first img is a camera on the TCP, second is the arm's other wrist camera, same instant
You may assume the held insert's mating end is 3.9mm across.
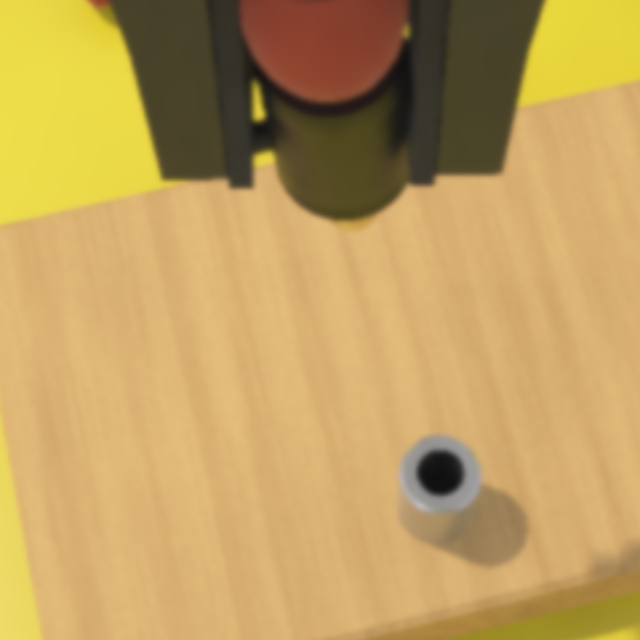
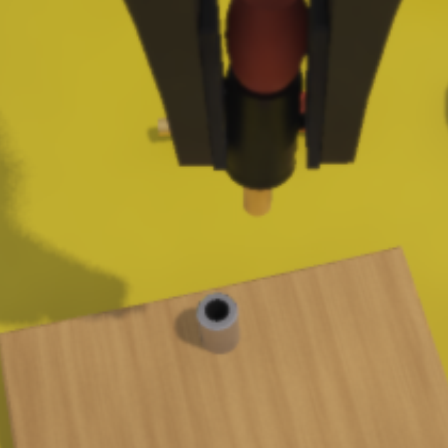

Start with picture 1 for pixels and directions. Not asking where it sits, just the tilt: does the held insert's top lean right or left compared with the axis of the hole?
left
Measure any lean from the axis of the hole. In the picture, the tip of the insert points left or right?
right
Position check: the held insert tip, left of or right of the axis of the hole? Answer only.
left
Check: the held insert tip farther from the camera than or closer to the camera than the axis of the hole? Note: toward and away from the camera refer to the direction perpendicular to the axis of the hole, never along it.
farther
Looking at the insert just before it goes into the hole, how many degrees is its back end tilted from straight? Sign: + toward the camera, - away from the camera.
+3.7°
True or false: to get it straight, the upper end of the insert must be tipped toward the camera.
False
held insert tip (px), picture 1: (352, 206)
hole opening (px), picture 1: (440, 472)
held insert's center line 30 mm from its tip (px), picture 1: (328, 40)
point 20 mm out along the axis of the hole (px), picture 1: (449, 406)
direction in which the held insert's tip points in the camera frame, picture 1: [0.04, 0.37, 0.93]
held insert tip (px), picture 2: (256, 205)
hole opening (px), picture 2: (216, 310)
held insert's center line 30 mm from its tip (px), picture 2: (265, 64)
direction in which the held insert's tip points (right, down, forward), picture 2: [-0.05, 0.61, 0.79]
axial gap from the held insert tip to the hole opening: 48.4 mm
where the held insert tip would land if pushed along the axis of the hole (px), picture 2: (261, 341)
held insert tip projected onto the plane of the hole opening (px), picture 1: (351, 408)
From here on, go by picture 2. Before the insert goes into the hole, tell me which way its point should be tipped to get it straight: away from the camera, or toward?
Away
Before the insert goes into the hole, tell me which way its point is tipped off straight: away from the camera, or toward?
Toward
